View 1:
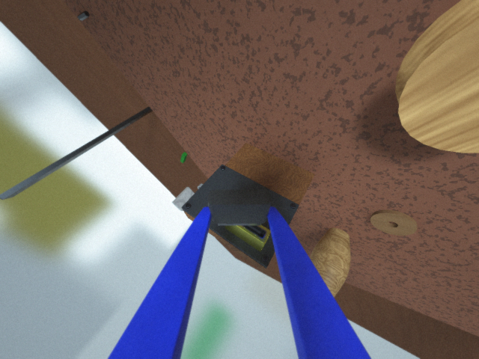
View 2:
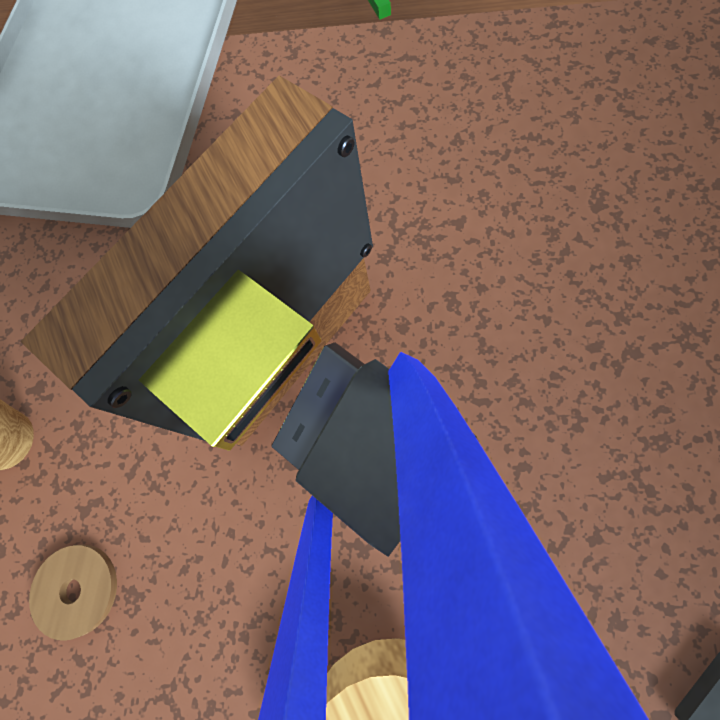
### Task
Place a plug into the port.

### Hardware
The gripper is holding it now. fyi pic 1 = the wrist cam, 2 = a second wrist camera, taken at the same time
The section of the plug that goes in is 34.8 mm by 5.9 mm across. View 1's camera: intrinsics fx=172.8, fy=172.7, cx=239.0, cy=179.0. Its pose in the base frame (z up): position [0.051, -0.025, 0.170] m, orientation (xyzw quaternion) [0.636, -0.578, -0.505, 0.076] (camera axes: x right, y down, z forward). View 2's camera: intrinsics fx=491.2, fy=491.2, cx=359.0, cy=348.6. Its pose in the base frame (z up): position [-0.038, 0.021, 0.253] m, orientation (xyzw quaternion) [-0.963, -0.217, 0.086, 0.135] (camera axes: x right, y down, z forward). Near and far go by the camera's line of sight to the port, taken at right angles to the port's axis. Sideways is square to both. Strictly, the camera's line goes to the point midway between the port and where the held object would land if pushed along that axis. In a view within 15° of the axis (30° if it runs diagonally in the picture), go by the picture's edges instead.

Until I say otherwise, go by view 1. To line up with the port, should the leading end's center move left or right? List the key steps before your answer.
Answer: Leading end at [239, 222], port at [246, 223]
Gap along the axis ≈ 9.7 mm
Pushed straight in, it lands at [239, 226]
Its miss has a component of 7.0 px left
Scale that way ≈ 1.15 px/mm
Offset = 7.0 / 1.15 = 6.1 mm
Final answer: right
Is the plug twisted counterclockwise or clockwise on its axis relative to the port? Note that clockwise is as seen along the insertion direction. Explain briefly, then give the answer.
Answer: Across its leading end, its midline runs from [218, 222] to [260, 222]
Matched to the port, that would run from [222, 211] to [257, 233]
So it's rolled about 34° counterclockwise
Final answer: counterclockwise
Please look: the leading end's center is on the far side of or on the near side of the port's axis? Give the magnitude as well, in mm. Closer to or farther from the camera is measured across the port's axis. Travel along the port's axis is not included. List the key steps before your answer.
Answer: View 1: leading end at [239, 222], port at [246, 223]
View 2: leading end at [301, 395], port at [271, 390]
Let g be the gap along the axis, d the offset away from view 1's camera, and s the offset to the right in view 1
s ≈ -6.1 mm
In view 1 it looks 0.6 mm out along the axis: 0.36 g + 0.93 d + 0.05 s = 0.6
In view 2 it looks 7.2 mm out along the axis: 0.94 g + 0.3 d + 0.18 s = 7.2
Solving: g = 9.7 mm, d = -2.8 mm
Final answer: near side, 2.8 mm
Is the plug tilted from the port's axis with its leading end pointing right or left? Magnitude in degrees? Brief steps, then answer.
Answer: Leading end at [239, 222]
30 mm back along its center line: [239, 205]
If it were straight, that would be at [239, 205]
The difference has a component of 0.2 px left
At about 1.47 px/mm, that's 0.2 / 1.47 = 0.1 mm
Its tail end leans asin(0.1 / 30) = 0° that way
Final answer: 0 degrees
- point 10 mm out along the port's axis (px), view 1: [247, 219]
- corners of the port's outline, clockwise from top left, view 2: [309, 338], [313, 345], [233, 441], [225, 438]
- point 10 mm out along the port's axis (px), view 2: [297, 411]
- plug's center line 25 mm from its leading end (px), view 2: [375, 454]
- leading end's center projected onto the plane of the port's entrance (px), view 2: [275, 374]
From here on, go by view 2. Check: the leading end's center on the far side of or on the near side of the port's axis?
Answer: near side
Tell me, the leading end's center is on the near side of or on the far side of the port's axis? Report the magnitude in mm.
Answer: near side, 5.4 mm
